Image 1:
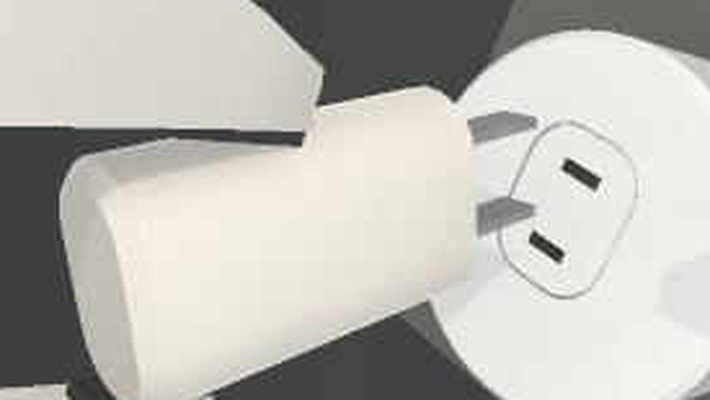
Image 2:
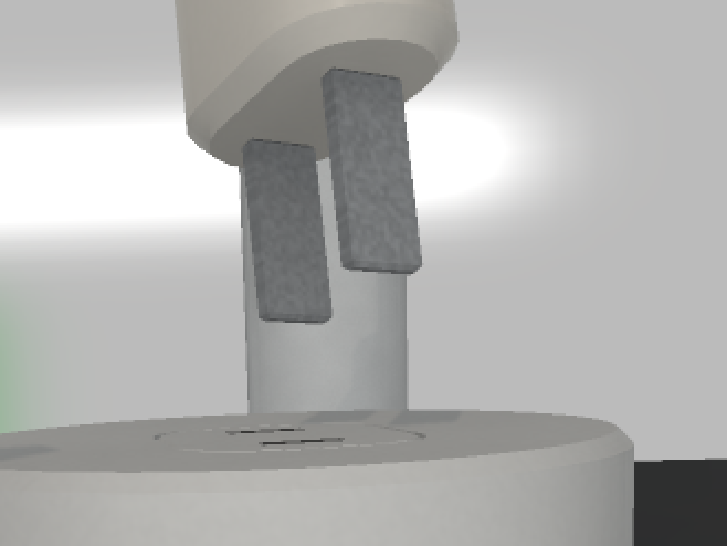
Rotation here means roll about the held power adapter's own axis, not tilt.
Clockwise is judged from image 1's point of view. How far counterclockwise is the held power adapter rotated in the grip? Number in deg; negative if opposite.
17

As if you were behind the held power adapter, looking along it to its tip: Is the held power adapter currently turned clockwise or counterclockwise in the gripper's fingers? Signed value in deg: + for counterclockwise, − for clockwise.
17
